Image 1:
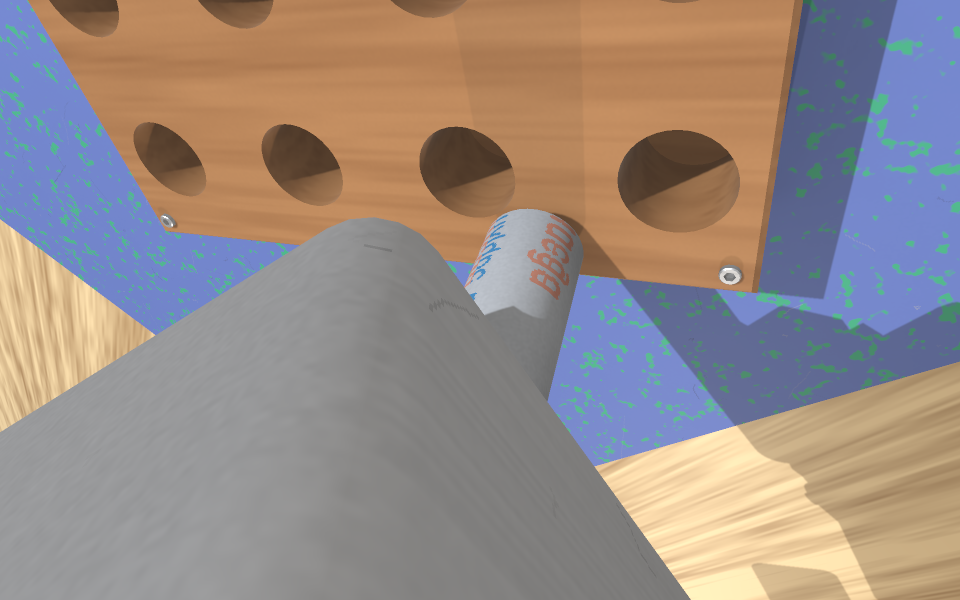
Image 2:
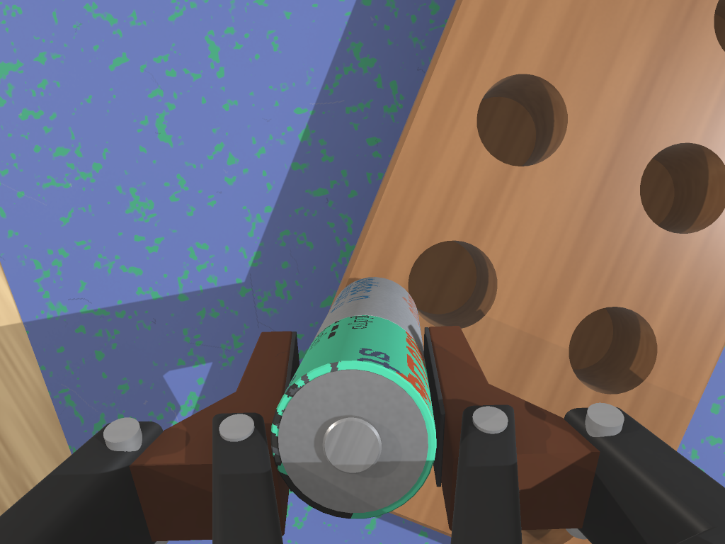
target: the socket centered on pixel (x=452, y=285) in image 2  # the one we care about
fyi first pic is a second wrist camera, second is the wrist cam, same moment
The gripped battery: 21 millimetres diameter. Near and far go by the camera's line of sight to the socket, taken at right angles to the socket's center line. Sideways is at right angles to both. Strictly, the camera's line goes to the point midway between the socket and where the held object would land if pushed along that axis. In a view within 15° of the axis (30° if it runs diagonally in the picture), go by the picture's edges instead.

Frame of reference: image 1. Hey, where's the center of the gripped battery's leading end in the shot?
(534, 248)
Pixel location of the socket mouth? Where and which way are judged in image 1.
(466, 174)
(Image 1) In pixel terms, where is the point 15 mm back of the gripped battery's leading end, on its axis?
(518, 296)
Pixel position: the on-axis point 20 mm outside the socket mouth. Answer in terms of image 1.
(426, 229)
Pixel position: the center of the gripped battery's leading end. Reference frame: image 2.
(374, 320)
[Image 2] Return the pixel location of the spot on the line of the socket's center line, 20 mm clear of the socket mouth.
(467, 294)
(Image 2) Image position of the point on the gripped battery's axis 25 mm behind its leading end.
(369, 348)
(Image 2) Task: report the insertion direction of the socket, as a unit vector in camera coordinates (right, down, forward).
[0.00, -0.07, 1.00]
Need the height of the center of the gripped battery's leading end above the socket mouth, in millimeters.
4.0 mm
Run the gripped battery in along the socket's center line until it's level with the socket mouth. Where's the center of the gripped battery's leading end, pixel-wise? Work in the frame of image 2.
(373, 317)
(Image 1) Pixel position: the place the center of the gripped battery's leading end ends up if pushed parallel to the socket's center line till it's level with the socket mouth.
(540, 237)
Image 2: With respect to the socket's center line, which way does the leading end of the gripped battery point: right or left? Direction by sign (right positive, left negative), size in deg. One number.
4
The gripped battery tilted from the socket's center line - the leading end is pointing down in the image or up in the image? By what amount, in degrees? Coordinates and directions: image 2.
Up, 4 degrees
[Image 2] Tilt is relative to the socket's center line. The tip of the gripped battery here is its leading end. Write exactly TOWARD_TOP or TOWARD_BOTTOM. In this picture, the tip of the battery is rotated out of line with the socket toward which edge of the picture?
TOWARD_TOP
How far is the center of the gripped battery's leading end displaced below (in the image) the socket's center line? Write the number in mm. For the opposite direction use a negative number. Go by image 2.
8.0
